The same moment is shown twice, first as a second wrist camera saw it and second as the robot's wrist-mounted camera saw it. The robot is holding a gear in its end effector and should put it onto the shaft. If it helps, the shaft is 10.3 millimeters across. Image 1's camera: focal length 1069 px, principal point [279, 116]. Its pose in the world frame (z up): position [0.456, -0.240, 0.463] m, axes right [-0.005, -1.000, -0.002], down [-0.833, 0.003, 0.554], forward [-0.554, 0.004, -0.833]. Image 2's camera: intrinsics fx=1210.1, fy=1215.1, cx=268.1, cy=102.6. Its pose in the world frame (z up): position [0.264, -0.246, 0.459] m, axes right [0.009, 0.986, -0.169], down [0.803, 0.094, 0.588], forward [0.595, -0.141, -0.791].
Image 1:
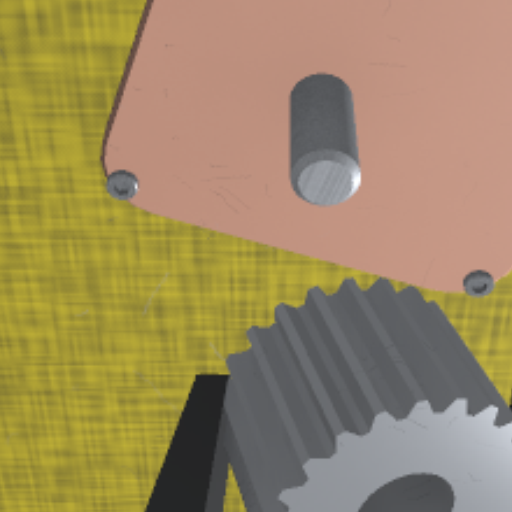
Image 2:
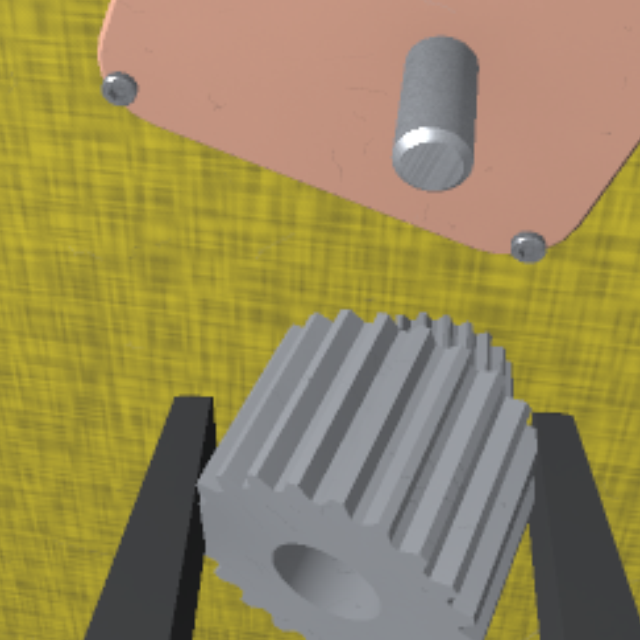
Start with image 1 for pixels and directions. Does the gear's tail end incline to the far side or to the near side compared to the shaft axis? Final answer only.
Near side
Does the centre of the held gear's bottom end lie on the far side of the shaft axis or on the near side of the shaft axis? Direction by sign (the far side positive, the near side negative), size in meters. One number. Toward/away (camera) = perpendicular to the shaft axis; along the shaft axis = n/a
-0.0007
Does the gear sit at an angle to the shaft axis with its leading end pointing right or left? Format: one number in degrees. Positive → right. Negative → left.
-17.4
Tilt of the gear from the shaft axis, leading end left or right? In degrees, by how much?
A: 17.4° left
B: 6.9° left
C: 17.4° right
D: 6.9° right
A
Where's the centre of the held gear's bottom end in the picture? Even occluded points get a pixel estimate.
[337, 382]
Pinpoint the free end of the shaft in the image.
[325, 183]
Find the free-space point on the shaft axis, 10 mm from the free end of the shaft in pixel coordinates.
[328, 227]
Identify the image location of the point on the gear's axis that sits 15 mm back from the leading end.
[386, 478]
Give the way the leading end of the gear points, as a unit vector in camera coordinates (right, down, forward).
[-0.29, -0.45, 0.84]
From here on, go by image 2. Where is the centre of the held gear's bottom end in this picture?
[407, 413]
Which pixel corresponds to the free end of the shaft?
[431, 166]
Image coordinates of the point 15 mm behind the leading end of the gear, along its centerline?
[346, 538]
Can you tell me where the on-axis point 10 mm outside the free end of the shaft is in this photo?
[426, 219]
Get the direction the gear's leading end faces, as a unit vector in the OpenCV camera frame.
[0.45, -0.60, 0.66]
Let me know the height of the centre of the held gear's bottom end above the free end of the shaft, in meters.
0.0387 m
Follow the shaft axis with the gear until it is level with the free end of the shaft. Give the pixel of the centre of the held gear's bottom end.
[431, 170]
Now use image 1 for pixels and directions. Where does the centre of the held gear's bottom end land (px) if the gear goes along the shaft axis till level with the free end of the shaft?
[325, 179]
